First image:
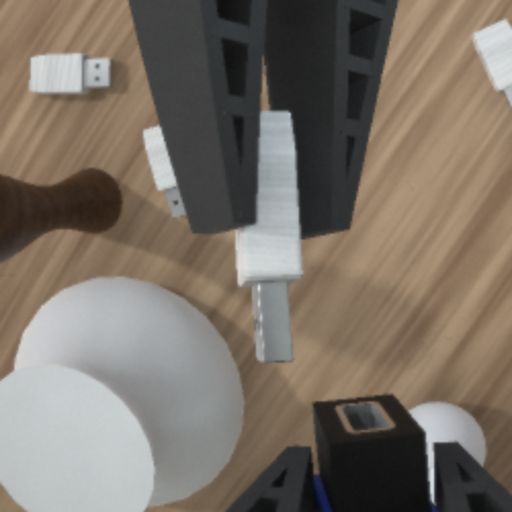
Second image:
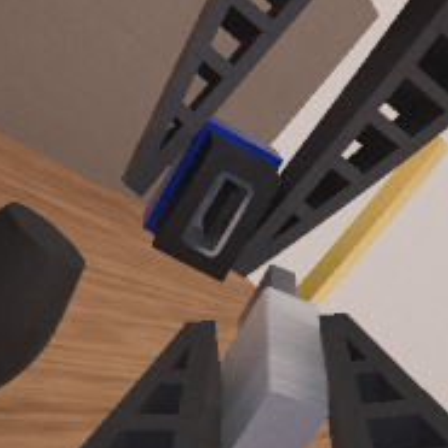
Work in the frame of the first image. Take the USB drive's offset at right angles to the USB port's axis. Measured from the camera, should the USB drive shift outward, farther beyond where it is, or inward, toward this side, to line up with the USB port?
Inward

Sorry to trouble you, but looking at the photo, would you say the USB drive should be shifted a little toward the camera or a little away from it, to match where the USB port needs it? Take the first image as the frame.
toward

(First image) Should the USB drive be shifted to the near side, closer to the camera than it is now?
Yes

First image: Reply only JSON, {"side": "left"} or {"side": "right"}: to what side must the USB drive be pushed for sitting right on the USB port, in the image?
{"side": "right"}

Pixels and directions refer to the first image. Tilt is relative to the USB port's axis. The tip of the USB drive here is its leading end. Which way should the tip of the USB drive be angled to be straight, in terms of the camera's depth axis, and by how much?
Away from the camera, 10.4°

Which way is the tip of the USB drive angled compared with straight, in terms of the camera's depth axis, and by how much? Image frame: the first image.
Toward the camera, 10.4°

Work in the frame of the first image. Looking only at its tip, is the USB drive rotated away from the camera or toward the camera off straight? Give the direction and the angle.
Toward the camera, 10.4°
